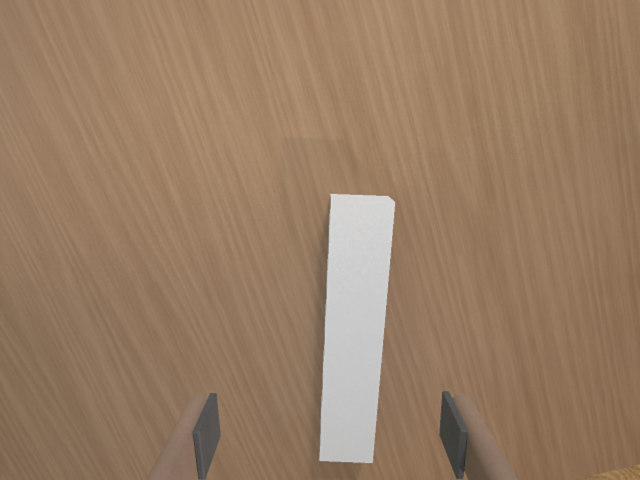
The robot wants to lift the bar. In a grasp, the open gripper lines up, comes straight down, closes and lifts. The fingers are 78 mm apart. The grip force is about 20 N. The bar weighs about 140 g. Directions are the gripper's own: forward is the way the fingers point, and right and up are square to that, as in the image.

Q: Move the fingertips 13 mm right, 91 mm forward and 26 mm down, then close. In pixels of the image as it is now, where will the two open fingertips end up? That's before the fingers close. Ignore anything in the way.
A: (285, 346) and (415, 345)

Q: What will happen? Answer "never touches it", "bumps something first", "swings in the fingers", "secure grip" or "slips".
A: never touches it

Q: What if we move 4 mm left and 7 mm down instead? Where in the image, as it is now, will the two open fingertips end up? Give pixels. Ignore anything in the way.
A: (209, 431) and (428, 430)

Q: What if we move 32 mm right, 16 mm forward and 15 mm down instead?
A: (312, 419) and (508, 417)

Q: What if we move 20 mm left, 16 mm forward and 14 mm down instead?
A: (182, 416) and (375, 415)

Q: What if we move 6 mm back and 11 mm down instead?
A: (217, 454) and (443, 453)

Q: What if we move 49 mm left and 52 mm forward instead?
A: (148, 341) and (308, 340)

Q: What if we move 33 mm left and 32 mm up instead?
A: (114, 331) and (347, 329)
